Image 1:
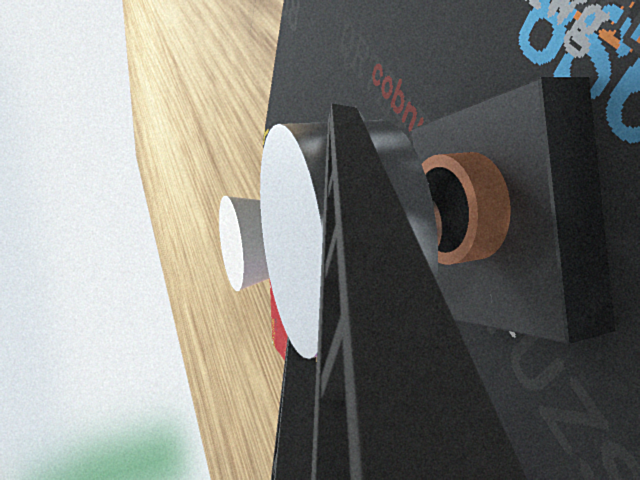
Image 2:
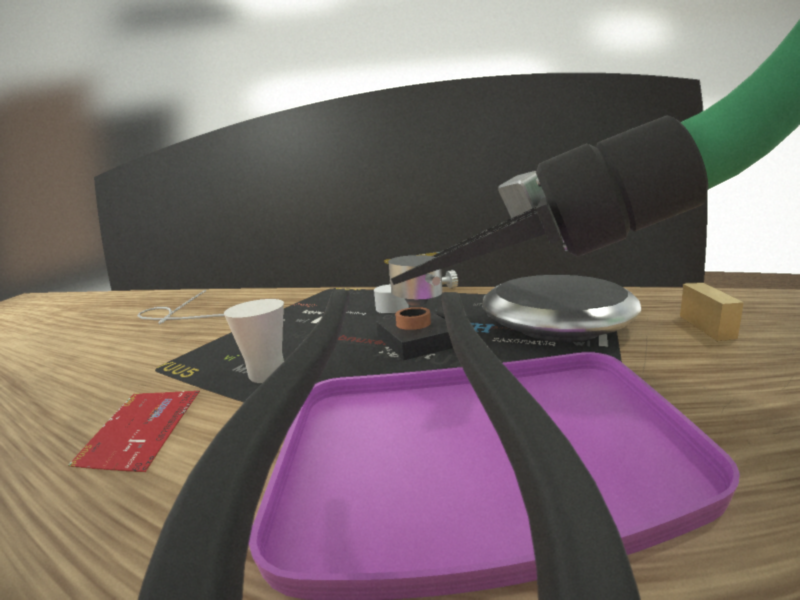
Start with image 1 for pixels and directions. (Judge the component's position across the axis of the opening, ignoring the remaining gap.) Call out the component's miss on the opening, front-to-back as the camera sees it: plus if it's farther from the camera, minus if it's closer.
-2.8 mm
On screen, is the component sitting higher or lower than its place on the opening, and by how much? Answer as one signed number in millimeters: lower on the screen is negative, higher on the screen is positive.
-2.5 mm
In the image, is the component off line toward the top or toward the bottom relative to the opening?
Toward the bottom
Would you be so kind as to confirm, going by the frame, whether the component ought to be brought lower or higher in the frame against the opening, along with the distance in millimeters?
Higher, 2.5 mm
